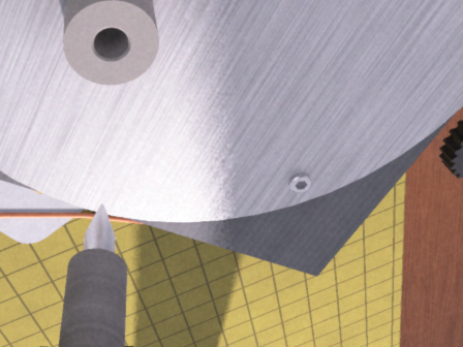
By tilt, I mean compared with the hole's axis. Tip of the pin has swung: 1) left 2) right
2
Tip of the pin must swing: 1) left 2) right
1
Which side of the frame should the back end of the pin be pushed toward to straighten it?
Right
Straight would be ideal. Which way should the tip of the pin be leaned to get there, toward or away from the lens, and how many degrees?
Away from the lens, 2°
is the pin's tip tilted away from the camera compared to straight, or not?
no
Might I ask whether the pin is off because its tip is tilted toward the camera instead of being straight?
Yes
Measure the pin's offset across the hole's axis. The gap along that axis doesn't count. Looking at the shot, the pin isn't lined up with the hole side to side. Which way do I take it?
Right
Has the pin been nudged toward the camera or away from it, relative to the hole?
Away from it
